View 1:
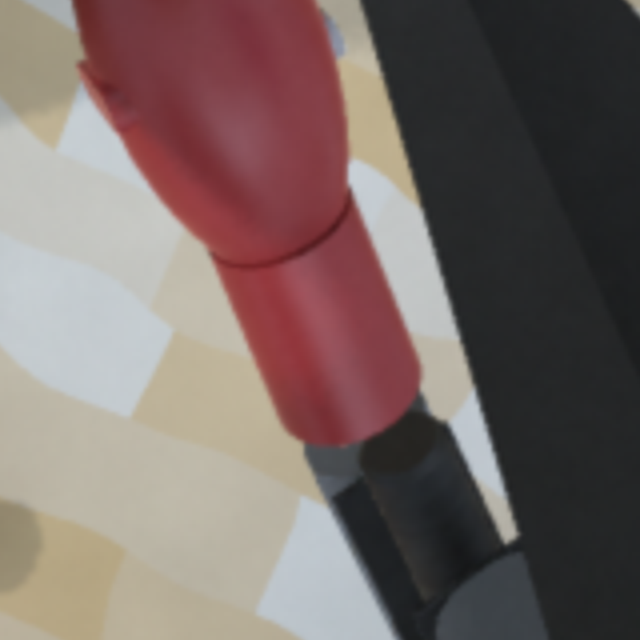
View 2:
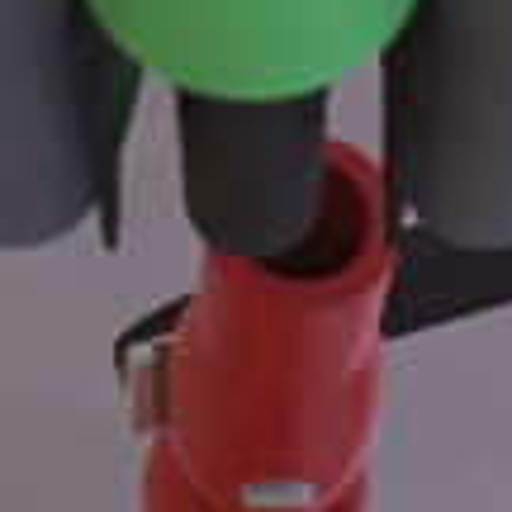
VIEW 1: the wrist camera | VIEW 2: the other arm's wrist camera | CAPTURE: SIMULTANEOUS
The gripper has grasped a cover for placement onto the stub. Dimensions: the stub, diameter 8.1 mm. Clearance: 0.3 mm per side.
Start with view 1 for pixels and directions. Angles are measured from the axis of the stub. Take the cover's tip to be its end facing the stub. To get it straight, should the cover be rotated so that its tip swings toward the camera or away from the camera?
Away from the camera
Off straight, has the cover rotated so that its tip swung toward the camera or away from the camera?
Toward the camera
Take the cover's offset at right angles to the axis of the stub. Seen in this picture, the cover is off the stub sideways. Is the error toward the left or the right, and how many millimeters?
Toward the left, 1.9 mm
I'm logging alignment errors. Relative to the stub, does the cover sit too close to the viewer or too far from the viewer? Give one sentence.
It sits too close to the viewer.
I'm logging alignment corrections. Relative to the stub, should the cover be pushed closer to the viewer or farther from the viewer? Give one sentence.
It should be pushed farther from the viewer.
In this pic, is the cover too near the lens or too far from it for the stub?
Too near
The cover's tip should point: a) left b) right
b
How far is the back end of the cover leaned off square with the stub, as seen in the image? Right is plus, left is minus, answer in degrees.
3°
